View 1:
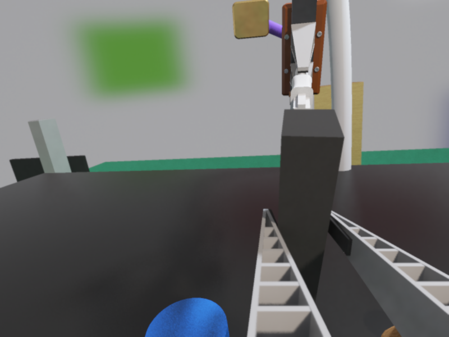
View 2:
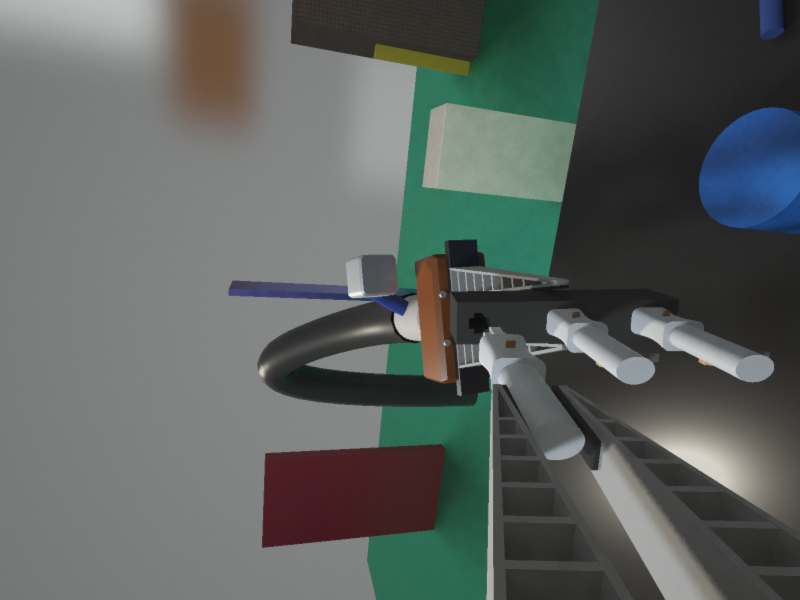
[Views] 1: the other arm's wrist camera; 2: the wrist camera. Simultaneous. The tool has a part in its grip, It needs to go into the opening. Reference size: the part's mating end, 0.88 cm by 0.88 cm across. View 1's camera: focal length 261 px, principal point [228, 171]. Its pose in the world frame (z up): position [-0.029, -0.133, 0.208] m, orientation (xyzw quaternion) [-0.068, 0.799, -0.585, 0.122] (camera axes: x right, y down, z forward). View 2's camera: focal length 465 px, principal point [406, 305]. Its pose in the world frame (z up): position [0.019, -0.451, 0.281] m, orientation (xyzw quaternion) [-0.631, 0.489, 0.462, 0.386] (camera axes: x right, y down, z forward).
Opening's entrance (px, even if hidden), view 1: [306, 132]
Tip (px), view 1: [301, 111]
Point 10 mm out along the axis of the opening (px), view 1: [305, 124]
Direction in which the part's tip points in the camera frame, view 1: [-0.22, 0.55, -0.80]
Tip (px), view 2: [494, 337]
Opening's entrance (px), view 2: [479, 323]
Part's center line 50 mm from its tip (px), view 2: [522, 384]
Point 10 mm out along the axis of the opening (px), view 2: [483, 328]
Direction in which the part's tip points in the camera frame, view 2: [0.01, -0.22, 0.98]
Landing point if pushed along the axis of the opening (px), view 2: [481, 319]
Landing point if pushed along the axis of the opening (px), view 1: [302, 133]
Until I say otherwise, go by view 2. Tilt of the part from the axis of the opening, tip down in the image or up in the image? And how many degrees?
Up, 1 deg
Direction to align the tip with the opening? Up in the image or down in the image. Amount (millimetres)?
Down, 2 mm
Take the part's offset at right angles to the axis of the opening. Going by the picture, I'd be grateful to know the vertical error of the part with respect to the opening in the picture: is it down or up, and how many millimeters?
Up, 2 mm
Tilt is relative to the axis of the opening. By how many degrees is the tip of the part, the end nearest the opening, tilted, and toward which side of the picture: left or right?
2° to the right
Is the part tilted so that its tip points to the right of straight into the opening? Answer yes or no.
yes
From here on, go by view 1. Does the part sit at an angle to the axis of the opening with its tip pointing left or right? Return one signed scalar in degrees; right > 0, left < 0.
-1
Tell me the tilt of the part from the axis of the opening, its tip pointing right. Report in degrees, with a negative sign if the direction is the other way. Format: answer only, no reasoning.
-1
